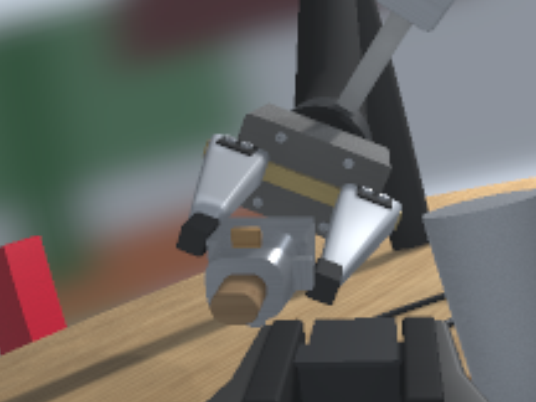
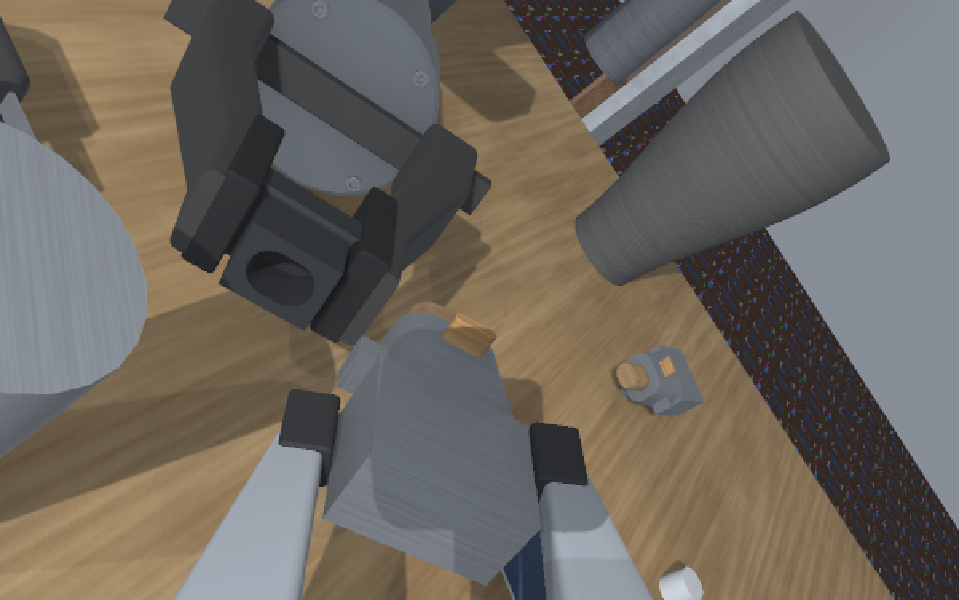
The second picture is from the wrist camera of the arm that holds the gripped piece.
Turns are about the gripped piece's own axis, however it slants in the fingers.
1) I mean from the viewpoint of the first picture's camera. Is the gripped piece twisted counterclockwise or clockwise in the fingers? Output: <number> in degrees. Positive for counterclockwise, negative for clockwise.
21
